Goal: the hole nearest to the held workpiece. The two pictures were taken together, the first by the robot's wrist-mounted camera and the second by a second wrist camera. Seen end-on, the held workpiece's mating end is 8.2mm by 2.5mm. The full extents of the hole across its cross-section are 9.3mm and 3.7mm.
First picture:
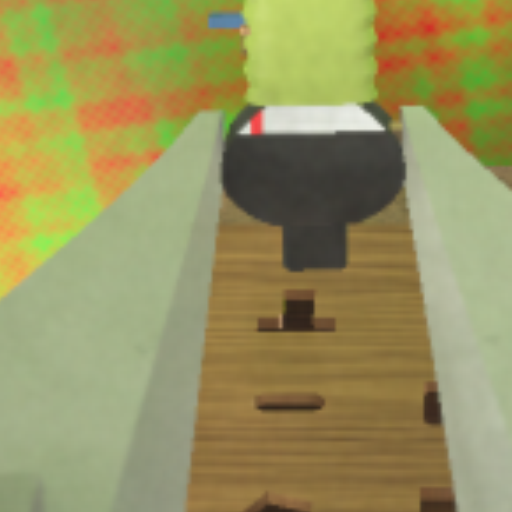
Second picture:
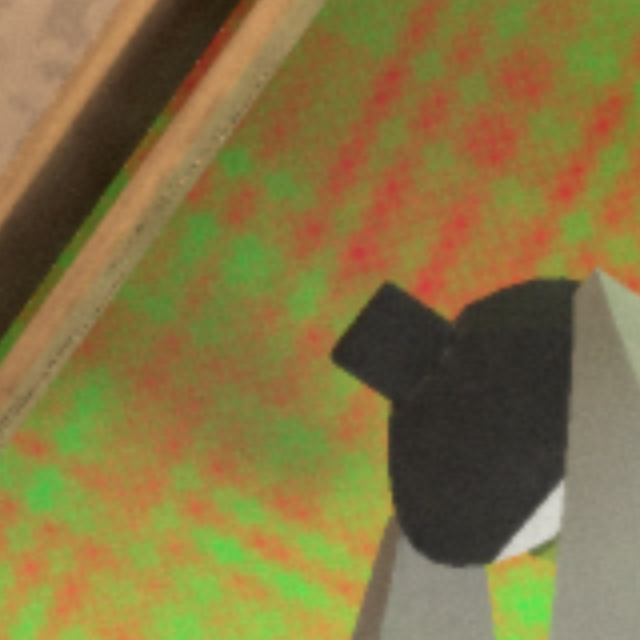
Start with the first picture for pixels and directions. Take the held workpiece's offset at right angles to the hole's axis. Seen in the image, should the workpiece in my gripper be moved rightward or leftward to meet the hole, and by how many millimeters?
Leftward, 3.9 mm
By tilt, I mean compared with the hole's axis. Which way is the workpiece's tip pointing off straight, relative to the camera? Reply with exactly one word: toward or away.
toward
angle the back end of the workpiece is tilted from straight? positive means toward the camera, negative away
-7°
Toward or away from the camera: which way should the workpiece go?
Toward the camera
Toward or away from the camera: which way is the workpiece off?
Away from the camera
